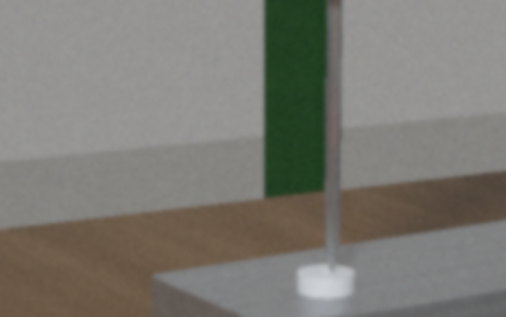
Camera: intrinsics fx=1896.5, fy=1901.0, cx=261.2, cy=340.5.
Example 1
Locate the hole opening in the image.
[326, 271]
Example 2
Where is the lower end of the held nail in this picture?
[331, 270]
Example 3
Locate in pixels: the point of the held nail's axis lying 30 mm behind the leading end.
[334, 52]
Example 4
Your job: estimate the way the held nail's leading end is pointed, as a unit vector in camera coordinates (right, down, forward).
[0.00, 0.96, 0.29]
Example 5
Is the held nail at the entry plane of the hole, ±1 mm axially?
yes
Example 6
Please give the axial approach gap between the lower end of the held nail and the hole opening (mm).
0.2 mm
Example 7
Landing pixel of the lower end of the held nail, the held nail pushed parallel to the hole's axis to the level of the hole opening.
[331, 271]
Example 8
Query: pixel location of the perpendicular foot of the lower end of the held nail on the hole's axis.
[326, 270]
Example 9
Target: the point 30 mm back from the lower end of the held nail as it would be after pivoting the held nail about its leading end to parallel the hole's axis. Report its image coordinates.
[334, 52]
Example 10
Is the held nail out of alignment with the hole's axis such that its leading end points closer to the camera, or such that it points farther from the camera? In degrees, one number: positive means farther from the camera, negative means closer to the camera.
0
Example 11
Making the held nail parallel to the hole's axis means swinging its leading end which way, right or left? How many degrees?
0°
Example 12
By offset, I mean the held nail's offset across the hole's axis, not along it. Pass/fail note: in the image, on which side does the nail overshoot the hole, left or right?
Right
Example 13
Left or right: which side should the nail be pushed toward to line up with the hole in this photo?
left
